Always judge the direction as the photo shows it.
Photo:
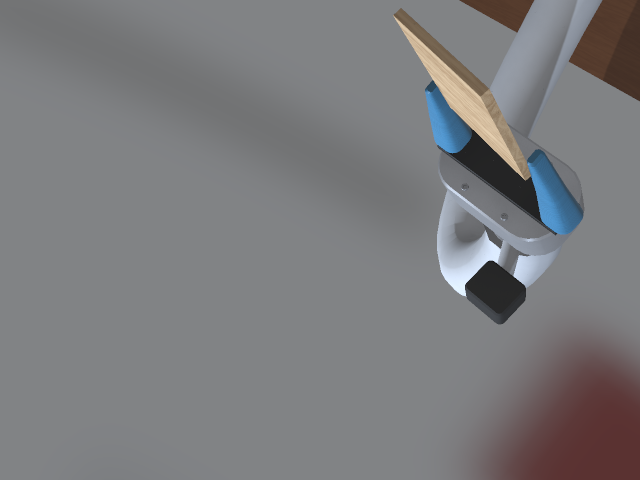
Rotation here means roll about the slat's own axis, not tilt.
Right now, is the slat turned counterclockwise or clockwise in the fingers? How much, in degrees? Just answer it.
clockwise, 9 degrees
